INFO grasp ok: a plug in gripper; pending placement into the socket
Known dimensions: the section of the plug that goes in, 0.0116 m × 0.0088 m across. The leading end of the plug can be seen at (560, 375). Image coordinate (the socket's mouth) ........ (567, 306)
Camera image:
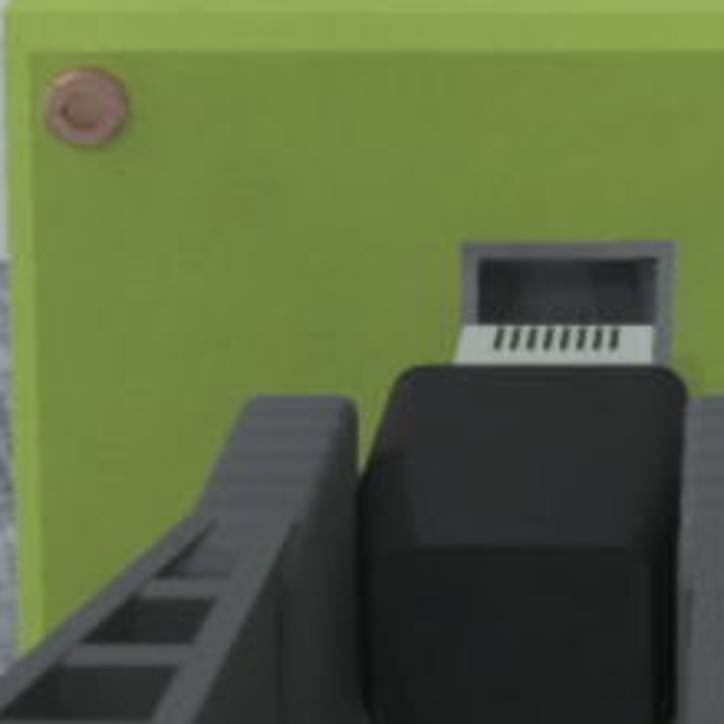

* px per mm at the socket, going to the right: 15.2

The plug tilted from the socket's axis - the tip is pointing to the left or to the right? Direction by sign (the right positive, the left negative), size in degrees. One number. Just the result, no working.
7

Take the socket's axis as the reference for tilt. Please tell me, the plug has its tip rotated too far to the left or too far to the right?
Too far to the right.

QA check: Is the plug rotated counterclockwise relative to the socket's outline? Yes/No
Yes
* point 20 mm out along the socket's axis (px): (585, 440)

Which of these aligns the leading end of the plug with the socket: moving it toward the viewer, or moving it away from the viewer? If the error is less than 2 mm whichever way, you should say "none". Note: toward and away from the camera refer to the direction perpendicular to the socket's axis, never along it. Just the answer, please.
none
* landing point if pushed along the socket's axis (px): (551, 301)
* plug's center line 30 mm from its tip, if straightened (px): (590, 628)
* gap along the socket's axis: 11.7 mm

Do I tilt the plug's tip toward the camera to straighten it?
Yes.
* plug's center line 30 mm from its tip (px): (518, 616)
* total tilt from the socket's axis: 7°
